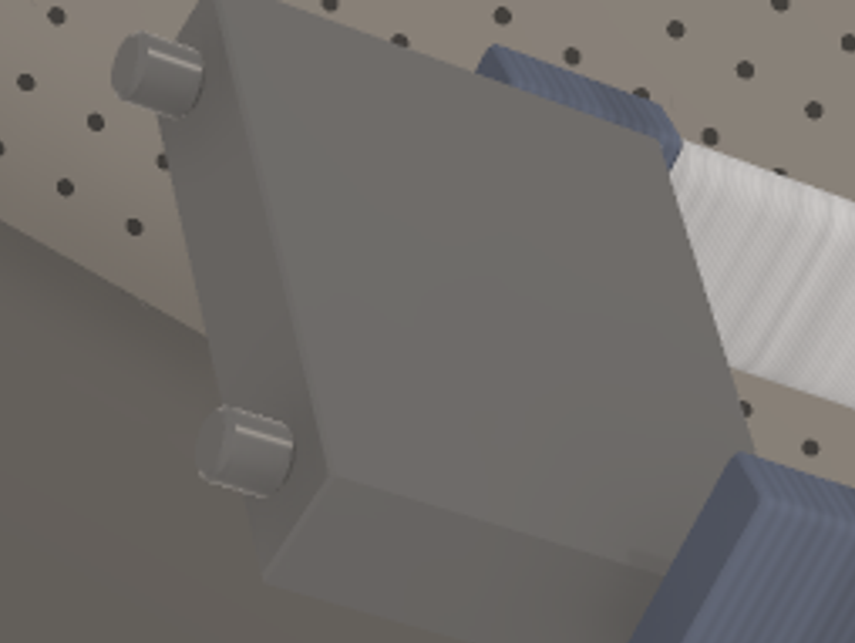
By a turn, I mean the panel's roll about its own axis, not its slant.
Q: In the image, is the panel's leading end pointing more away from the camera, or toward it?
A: Toward

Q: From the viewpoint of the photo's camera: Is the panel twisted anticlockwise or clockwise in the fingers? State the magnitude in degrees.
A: Clockwise, 11.9 deg
